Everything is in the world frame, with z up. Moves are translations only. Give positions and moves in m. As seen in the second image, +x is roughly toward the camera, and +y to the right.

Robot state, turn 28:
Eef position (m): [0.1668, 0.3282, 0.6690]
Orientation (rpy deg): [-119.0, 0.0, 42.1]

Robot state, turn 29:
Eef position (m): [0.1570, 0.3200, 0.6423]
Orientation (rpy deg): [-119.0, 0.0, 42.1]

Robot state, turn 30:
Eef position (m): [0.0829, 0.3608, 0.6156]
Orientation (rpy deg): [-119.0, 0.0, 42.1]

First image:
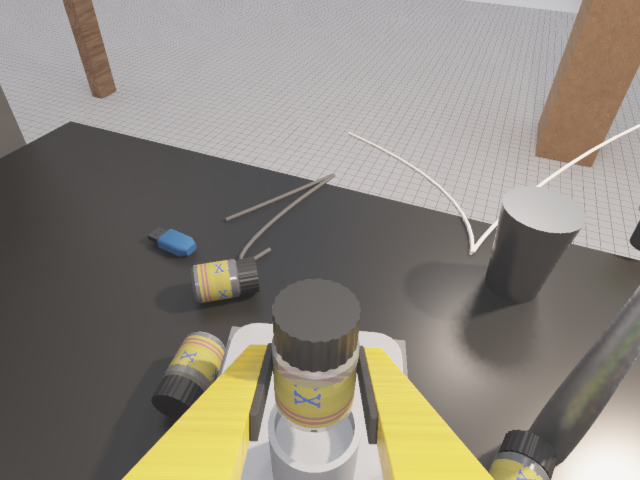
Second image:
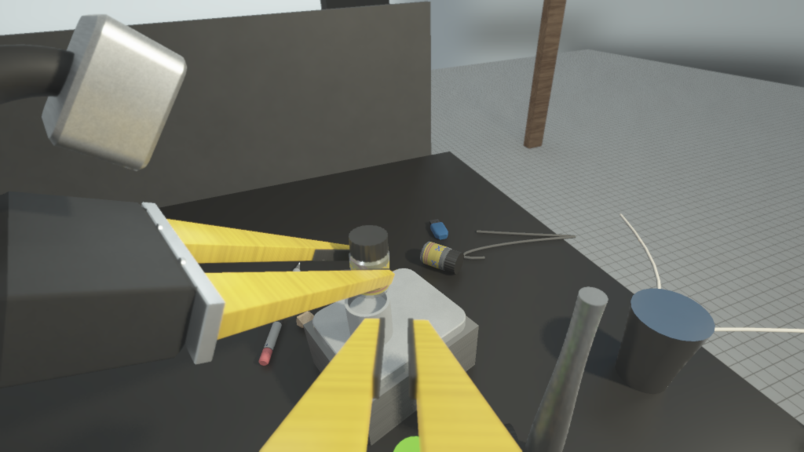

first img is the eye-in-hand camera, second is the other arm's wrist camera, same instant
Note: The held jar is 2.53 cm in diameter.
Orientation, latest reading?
[-119.0, 0.0, 42.1]
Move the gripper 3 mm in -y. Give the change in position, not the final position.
[0.0000, -0.0030, 0.0000]
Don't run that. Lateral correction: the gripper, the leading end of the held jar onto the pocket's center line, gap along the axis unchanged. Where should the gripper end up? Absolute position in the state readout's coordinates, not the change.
[0.0860, 0.3579, 0.6156]
